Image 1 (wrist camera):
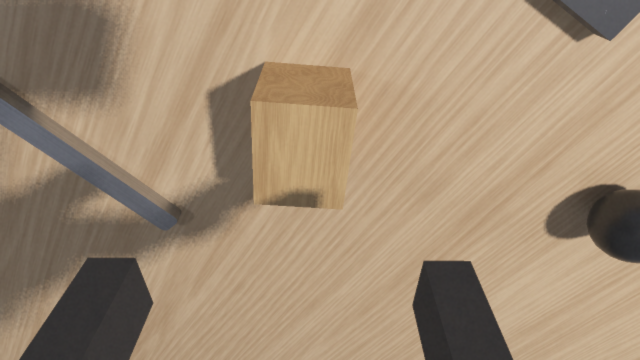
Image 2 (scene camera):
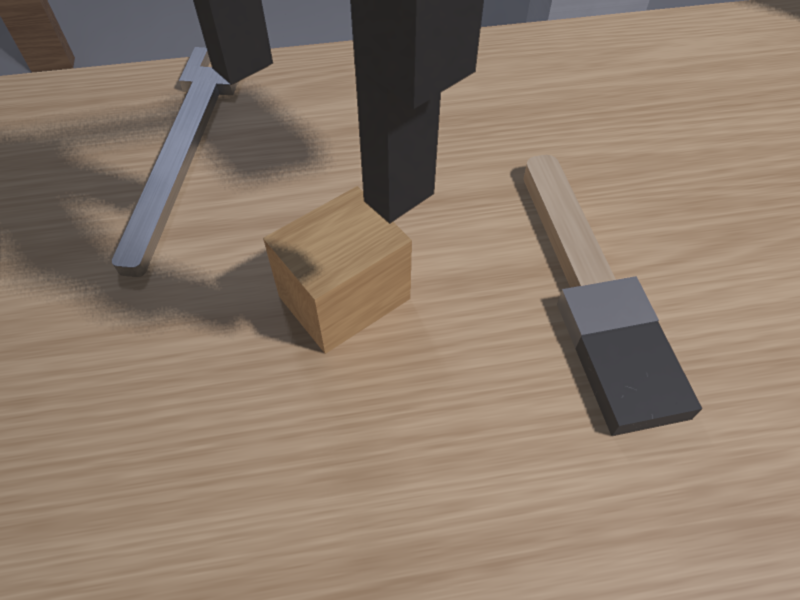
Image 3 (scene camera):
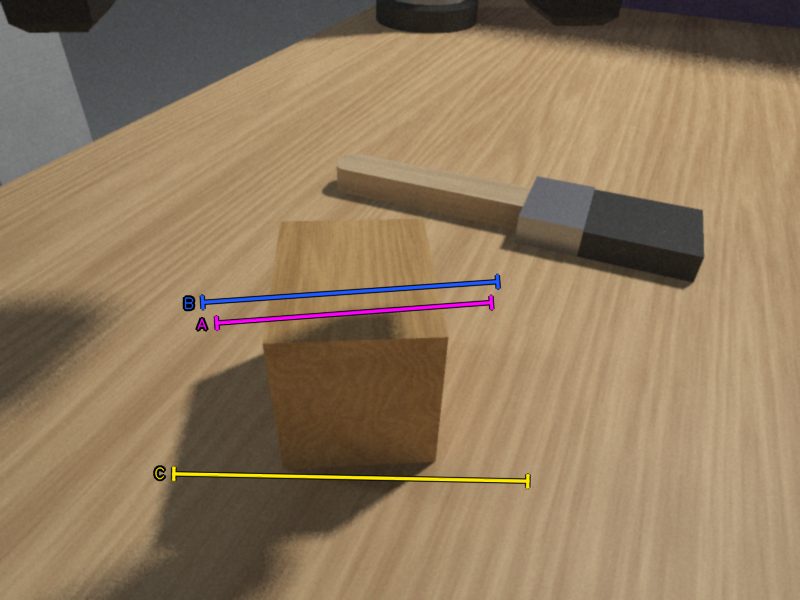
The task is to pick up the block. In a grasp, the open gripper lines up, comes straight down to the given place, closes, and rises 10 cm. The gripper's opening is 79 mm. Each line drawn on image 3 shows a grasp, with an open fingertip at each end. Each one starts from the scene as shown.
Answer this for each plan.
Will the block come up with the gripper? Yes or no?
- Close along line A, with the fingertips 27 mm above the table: Yes
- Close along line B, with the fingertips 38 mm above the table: Yes
